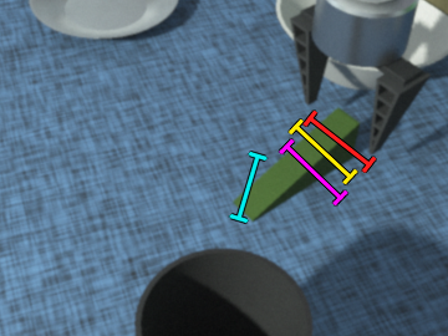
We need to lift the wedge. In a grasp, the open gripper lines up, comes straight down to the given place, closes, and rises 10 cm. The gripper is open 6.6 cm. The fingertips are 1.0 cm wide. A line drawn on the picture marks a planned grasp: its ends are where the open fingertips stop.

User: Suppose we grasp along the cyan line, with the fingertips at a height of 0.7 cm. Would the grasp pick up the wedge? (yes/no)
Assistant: no
